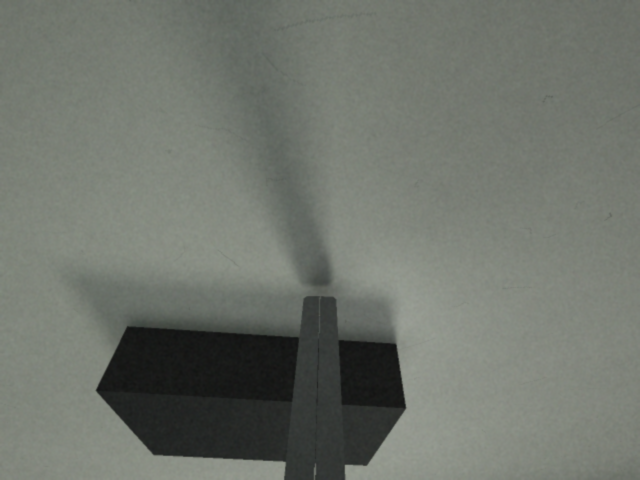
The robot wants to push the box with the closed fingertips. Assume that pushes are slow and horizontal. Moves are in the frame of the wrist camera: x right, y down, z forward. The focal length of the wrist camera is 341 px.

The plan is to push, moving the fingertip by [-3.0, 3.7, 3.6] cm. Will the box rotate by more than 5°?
Yes.

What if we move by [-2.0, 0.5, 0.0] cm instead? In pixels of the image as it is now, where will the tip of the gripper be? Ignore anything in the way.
[267, 314]

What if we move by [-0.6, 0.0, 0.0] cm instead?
[303, 301]
